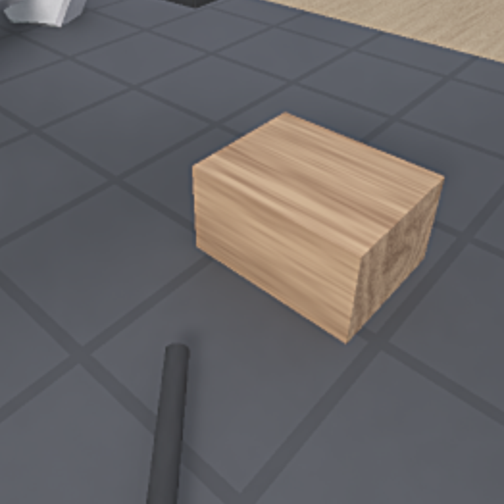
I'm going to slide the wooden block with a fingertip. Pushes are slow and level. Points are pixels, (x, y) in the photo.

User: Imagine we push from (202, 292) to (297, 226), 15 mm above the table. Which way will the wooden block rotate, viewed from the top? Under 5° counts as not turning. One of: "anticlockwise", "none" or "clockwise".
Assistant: none
